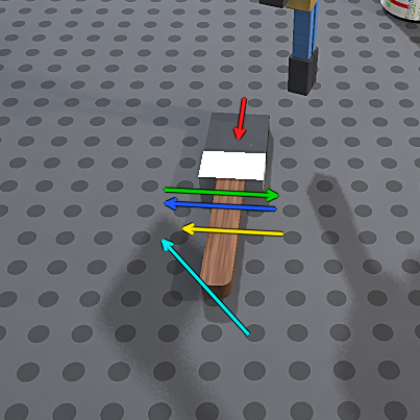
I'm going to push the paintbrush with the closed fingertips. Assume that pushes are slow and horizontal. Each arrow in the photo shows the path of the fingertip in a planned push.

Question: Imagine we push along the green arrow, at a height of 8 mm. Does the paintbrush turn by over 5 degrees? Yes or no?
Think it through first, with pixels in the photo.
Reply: The push goes from [165, 189] to [276, 195].
In the photo, it goes mostly right.
The center of mass is at [231, 181].
The push's line passes below the center of mass.
Pushing right, below the center of mass, turns it counterclockwise.
Answer: Yes
